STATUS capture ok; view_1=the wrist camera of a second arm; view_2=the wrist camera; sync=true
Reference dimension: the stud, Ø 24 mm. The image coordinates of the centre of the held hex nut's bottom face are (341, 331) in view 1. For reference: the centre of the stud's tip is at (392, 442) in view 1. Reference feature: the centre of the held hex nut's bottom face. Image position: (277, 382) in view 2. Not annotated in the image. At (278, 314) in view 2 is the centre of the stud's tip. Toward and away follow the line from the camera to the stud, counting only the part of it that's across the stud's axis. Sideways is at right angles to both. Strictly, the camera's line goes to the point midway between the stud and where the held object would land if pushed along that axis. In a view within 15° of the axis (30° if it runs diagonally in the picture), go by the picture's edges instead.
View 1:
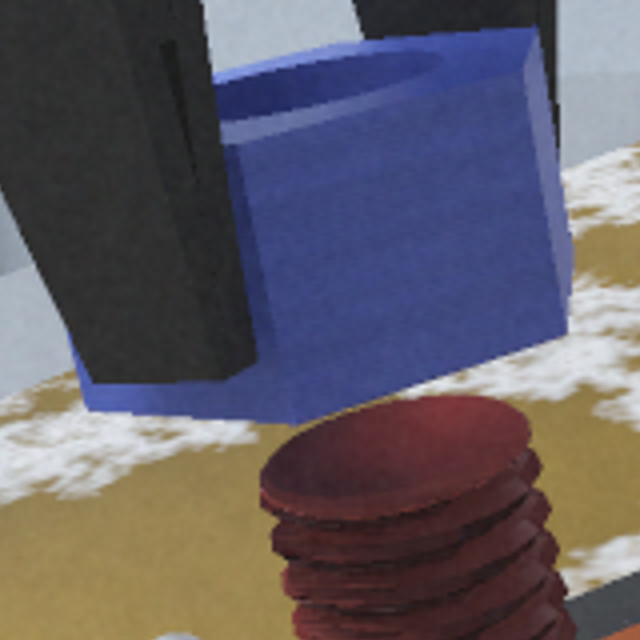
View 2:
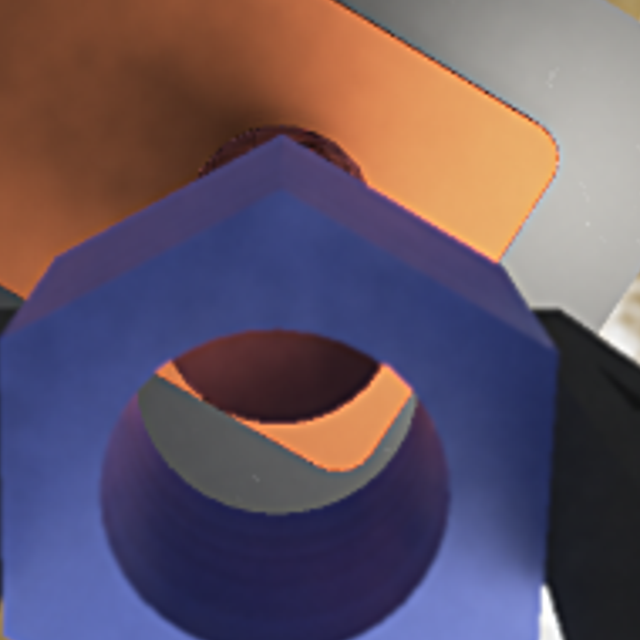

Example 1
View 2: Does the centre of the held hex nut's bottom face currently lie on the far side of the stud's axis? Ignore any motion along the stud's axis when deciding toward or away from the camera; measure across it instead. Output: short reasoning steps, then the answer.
View 2: leading end at (277, 382), stud at (278, 314)
View 1: leading end at (341, 331), stud at (392, 442)
Let g be the gap along the axis, d the offset away from view 2's camera, and s the offset to the right in view 2
s ≈ 0.0 mm
In view 2 it looks 5.9 mm out along the axis: 0.33 g + 0.94 d = 5.9
In view 1 it looks 9.6 mm out along the axis: 0.94 g + 0.21 d - 0.25 s = 9.6
Solving: g = 9.6 mm, d = 2.9 mm
=> yes
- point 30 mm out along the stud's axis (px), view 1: (319, 83)
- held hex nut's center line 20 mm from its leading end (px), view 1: (293, 91)
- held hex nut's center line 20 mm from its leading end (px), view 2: (275, 494)
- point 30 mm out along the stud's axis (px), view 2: (275, 459)
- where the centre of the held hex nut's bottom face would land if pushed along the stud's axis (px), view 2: (277, 342)
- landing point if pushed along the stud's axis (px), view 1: (365, 441)
